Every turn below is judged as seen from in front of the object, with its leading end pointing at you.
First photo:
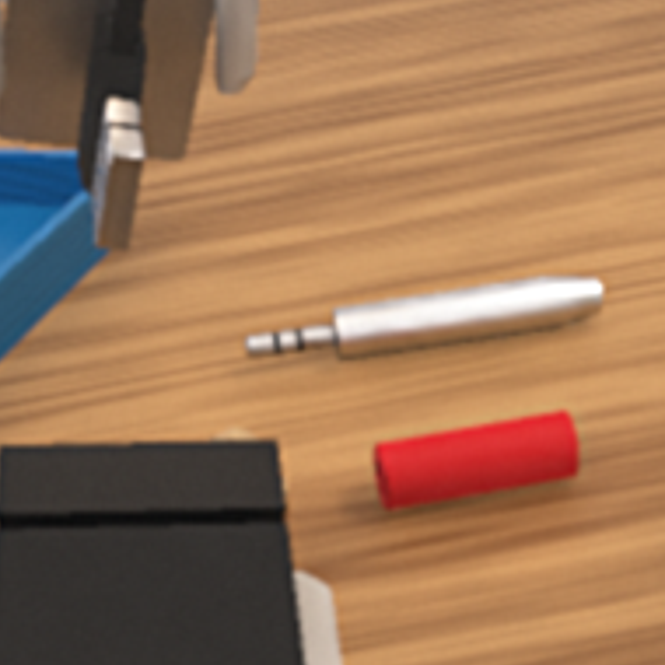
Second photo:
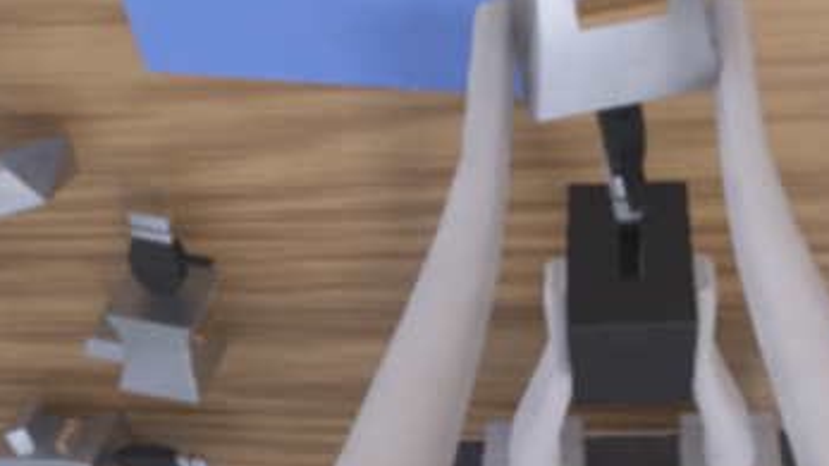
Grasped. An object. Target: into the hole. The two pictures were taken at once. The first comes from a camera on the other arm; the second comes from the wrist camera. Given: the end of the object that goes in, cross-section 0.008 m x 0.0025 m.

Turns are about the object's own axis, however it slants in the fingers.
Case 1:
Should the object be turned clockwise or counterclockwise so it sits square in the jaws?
counterclockwise

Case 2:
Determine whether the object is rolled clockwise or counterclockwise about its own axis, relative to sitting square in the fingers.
clockwise
